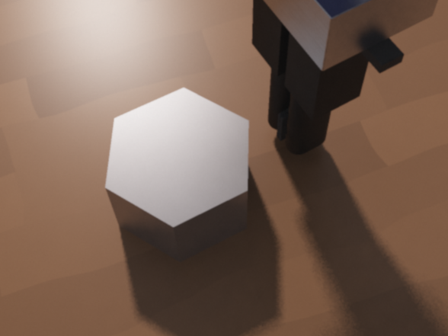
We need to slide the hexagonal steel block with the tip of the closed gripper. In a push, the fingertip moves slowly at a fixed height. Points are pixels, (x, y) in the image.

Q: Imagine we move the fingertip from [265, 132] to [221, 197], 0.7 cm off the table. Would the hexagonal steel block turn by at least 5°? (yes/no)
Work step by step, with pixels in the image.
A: In the image, it goes mostly down.
The center of mass is at [181, 174]. Projected to the push's height, it's at [183, 188].
The push's line passes right of the center of mass.
Pushing down, right of the center of mass, turns it clockwise.
Answer: yes
